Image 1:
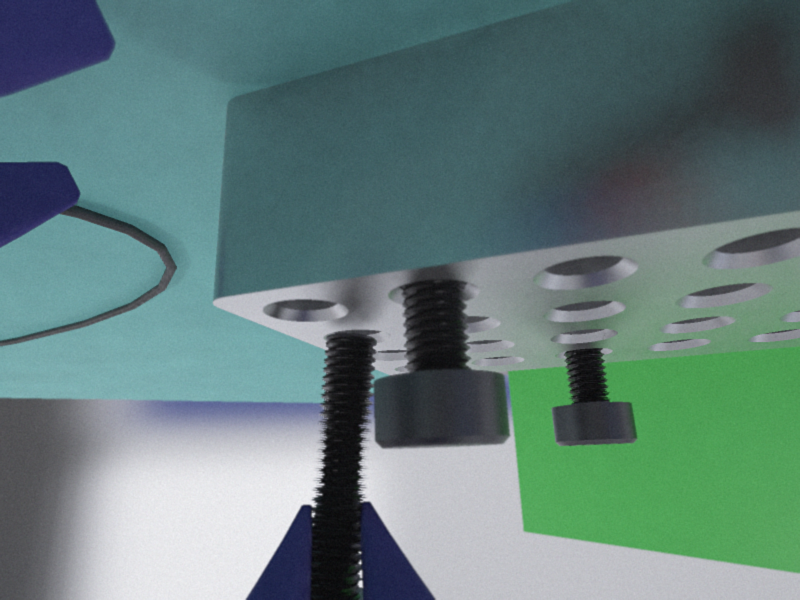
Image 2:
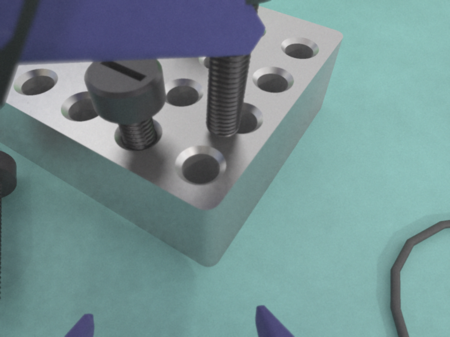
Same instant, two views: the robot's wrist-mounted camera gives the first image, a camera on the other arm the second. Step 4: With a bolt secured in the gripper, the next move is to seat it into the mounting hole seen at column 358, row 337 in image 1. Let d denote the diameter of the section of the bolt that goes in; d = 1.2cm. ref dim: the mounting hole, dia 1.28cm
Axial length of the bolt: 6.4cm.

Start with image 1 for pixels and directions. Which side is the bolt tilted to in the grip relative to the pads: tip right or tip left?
Right

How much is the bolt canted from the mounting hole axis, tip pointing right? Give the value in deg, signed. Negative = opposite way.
5

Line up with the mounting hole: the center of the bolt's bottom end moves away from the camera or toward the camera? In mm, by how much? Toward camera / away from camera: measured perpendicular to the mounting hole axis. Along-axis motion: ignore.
Away, 9.1 mm

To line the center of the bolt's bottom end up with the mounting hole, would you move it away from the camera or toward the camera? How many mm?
Away, 9.1 mm
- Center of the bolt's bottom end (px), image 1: (351, 338)
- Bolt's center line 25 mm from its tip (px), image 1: (342, 453)
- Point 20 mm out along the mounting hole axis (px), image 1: (359, 421)
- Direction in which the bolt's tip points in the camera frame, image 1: [0.05, -0.95, 0.29]
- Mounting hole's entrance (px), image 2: (240, 117)
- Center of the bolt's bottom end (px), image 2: (222, 125)
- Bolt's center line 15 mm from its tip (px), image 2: (225, 94)
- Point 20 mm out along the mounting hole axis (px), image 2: (243, 72)
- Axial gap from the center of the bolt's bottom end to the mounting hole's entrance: 2.2 mm
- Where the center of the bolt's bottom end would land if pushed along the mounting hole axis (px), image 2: (222, 129)
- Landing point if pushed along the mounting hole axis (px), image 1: (351, 328)
